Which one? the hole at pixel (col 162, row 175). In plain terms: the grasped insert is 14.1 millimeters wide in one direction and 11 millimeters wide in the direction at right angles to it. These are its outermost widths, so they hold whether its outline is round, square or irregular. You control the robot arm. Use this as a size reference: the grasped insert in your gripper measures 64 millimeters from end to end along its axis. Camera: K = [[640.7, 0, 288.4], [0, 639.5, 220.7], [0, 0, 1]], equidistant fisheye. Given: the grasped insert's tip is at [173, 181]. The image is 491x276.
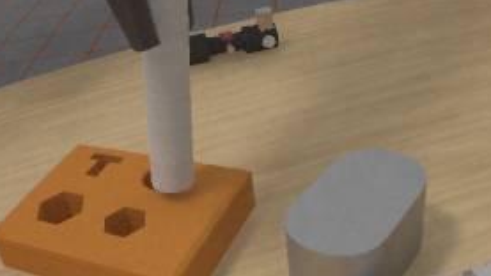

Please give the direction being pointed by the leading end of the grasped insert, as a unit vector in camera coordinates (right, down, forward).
[-0.03, 0.82, 0.57]
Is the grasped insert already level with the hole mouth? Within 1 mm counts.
no
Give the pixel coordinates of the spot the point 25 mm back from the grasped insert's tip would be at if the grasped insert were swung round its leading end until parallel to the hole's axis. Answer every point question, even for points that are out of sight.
[159, 116]
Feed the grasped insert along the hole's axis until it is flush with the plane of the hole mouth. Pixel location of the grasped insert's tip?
[175, 190]
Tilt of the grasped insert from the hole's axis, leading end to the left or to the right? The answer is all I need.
left
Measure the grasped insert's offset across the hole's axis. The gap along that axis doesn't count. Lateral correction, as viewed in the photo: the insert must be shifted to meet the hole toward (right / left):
Left
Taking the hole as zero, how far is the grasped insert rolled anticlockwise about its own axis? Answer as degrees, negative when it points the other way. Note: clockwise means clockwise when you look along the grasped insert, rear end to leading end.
-7
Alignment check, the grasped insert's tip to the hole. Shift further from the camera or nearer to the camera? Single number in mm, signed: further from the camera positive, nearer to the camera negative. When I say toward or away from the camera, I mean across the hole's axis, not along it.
10.3
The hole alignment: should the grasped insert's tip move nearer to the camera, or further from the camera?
further
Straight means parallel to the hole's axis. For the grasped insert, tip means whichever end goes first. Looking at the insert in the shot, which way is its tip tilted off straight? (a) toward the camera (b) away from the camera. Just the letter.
a
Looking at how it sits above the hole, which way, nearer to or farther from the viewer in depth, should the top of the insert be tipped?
Toward the viewer
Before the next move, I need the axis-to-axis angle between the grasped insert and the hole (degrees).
8
